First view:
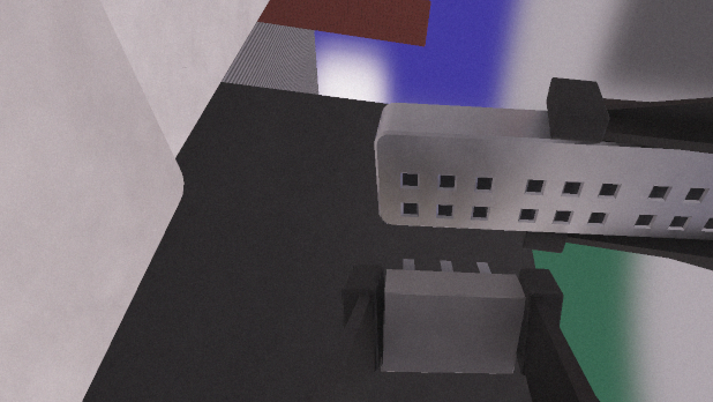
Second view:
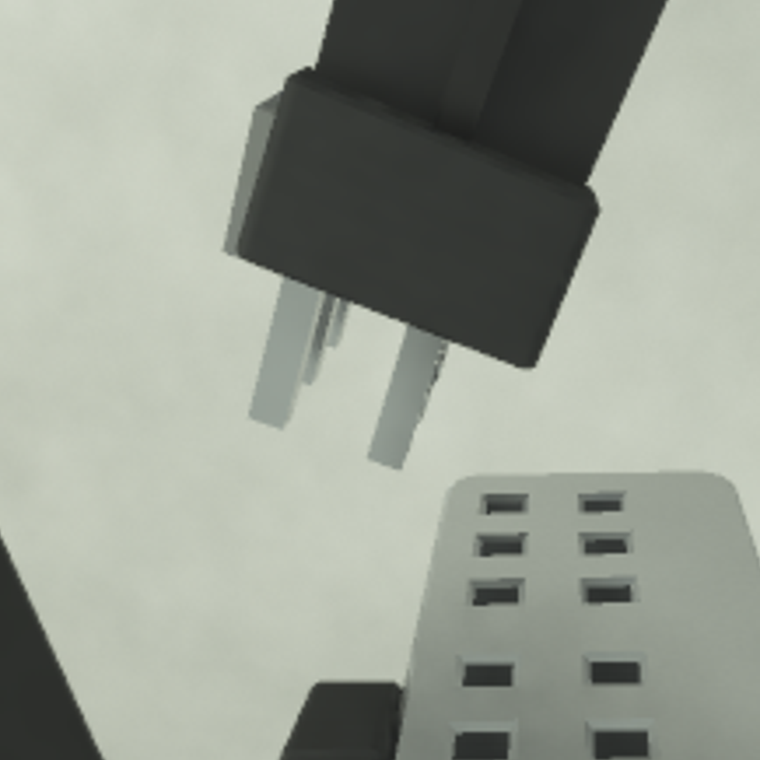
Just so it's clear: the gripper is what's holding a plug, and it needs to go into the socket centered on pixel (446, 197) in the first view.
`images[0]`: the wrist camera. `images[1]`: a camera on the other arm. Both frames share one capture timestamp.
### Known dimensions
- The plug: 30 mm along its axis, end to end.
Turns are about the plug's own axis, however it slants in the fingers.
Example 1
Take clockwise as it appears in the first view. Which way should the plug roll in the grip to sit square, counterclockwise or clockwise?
counterclockwise
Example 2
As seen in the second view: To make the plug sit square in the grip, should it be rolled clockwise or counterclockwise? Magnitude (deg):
4° counterclockwise
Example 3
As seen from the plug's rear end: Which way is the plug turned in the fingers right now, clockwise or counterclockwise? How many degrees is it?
4° clockwise
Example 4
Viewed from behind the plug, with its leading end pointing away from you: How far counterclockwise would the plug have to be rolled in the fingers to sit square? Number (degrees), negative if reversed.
4
